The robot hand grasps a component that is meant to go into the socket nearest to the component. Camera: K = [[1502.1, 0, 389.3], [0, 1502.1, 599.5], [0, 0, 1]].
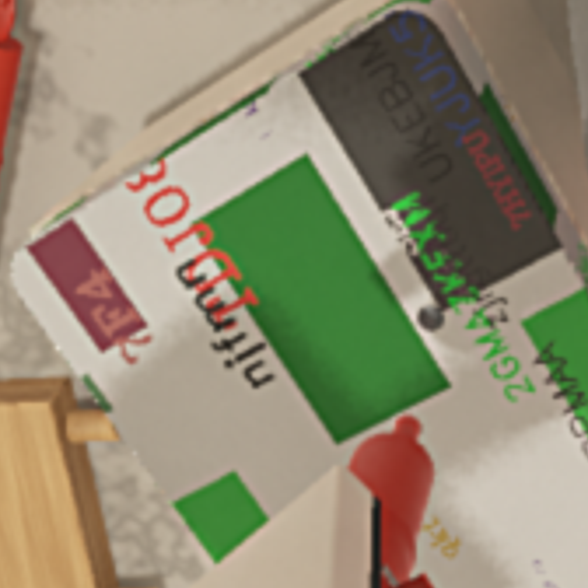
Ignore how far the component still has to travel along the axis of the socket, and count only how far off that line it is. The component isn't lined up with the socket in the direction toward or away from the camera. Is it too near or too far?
Too far
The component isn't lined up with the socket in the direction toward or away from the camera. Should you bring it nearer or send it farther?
Nearer
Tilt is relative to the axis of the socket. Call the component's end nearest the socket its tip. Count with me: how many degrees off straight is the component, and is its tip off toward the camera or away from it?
4 degrees, away from the camera.
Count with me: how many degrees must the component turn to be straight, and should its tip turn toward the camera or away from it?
4 degrees, toward the camera.
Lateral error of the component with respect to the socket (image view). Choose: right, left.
Right
